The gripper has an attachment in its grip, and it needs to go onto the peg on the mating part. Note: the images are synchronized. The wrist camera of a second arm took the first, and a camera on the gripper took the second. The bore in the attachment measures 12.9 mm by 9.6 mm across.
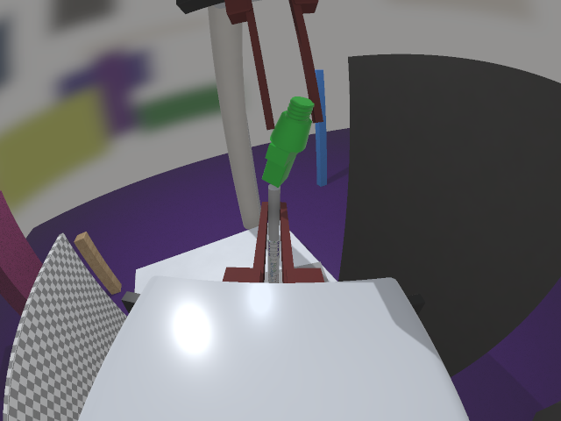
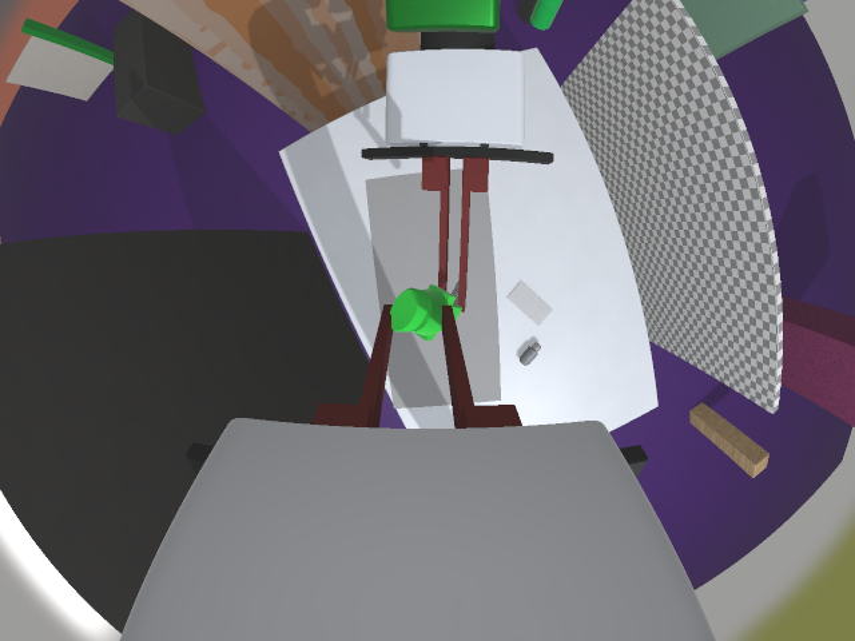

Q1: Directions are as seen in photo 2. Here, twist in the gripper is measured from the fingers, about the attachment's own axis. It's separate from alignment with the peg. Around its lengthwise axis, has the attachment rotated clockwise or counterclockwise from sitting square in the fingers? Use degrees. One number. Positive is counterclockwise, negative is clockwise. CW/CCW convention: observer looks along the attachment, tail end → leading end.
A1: -30
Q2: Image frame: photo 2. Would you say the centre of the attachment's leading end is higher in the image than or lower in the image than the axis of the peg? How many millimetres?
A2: 4 mm higher
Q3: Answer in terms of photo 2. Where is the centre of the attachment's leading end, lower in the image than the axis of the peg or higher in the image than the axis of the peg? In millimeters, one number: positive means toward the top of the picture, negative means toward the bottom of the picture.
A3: 4
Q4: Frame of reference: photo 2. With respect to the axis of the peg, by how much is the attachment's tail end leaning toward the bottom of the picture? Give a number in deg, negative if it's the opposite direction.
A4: -14
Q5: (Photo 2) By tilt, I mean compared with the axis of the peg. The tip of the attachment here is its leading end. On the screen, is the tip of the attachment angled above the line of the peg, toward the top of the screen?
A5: No
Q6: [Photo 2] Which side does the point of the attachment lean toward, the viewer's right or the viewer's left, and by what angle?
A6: The viewer's right, 15°
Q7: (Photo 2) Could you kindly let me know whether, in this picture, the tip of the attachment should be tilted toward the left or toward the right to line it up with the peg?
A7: The tip should be tilted toward the left.
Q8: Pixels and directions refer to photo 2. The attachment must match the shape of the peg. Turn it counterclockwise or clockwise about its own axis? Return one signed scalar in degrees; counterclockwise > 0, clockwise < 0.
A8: 24
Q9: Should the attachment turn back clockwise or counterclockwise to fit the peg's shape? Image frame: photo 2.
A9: counterclockwise
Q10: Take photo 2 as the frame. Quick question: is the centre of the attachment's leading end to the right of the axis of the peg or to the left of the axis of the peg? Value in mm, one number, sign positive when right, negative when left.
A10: 0
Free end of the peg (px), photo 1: (274, 186)
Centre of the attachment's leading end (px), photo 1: (274, 178)
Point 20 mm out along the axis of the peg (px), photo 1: (274, 160)
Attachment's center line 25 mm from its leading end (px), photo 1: (286, 147)
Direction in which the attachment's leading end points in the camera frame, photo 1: [-0.29, 0.67, 0.68]
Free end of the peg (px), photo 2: (449, 317)
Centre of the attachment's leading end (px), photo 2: (447, 314)
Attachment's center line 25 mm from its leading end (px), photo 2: (431, 312)
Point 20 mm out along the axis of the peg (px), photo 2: (445, 325)
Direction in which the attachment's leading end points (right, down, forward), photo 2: [0.40, 0.02, 0.92]
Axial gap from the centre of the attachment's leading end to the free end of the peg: 8 mm
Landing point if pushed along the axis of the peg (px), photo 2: (448, 311)
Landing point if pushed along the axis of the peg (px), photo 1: (274, 189)
